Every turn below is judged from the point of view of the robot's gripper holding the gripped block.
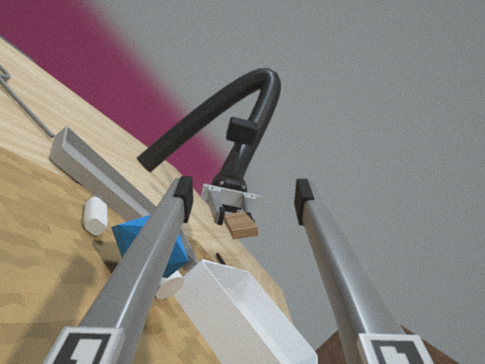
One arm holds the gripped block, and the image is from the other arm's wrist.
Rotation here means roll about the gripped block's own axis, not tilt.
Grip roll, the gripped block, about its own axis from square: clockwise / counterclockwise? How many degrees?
19 degrees clockwise
